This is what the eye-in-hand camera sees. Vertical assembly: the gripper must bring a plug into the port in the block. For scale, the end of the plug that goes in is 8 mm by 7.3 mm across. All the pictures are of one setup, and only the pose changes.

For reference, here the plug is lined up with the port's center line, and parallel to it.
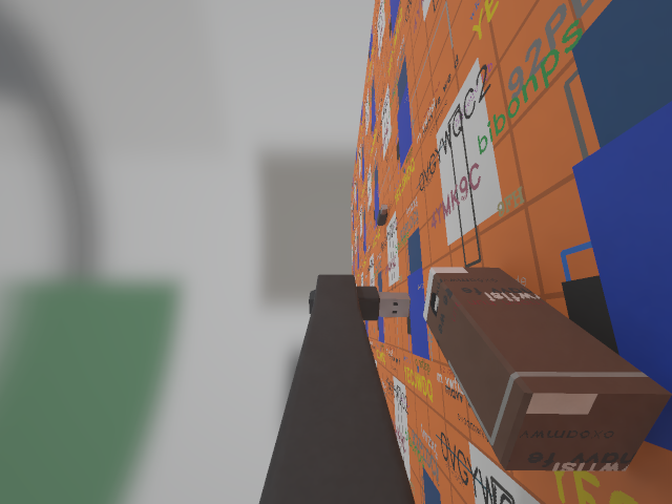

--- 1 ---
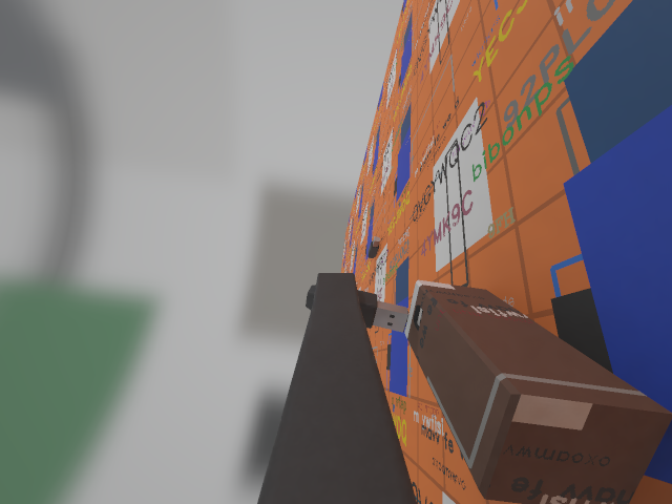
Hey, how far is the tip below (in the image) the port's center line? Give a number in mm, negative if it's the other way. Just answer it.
1.4
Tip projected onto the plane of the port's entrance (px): [414, 319]
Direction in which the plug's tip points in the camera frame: [0.97, 0.21, -0.11]

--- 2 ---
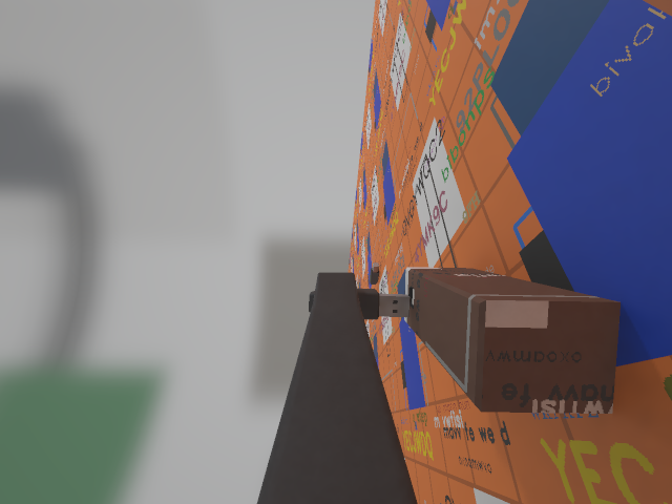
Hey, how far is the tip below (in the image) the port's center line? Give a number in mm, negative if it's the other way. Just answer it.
3.2
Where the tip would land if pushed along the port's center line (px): [412, 304]
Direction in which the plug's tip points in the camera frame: [1.00, 0.03, 0.00]
